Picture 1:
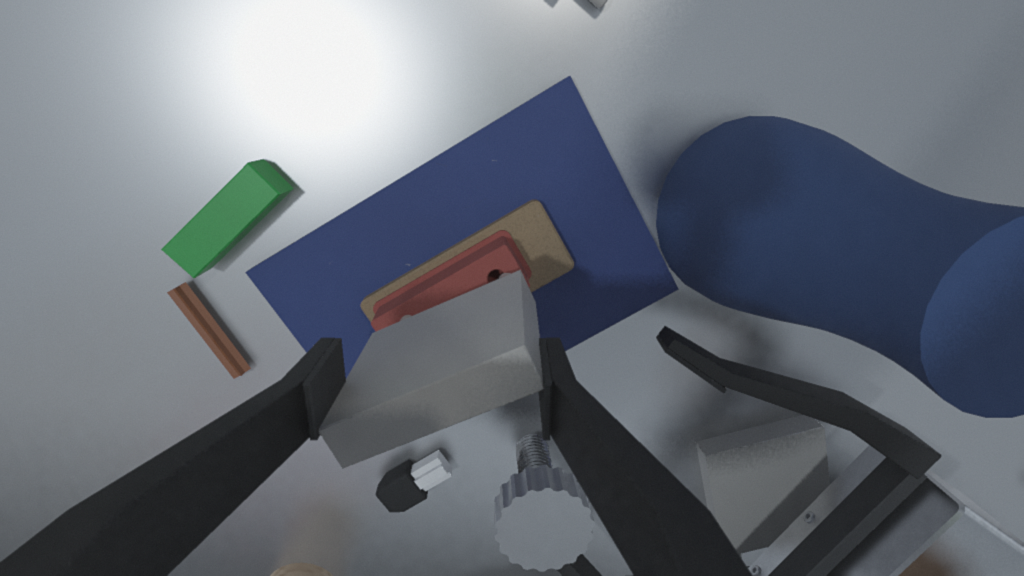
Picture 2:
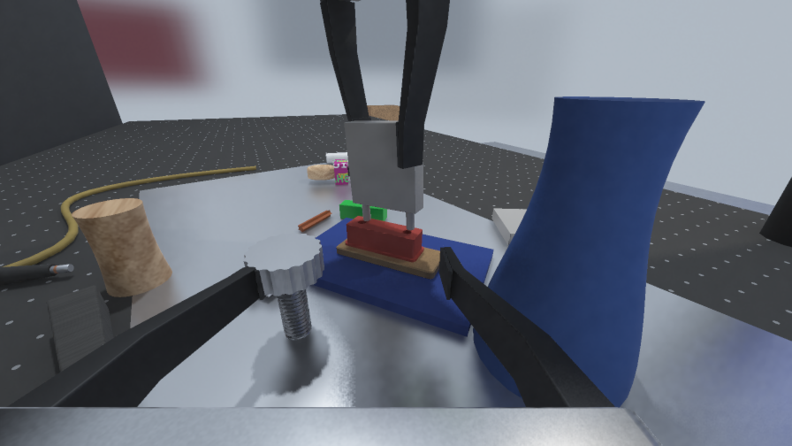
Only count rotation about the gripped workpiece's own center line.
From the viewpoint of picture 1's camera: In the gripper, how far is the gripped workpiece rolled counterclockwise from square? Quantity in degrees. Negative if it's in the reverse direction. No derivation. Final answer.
24
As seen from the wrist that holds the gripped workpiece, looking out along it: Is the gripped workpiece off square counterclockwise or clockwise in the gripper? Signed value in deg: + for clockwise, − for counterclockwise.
-24
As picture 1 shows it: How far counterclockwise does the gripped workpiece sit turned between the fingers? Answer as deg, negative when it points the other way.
24
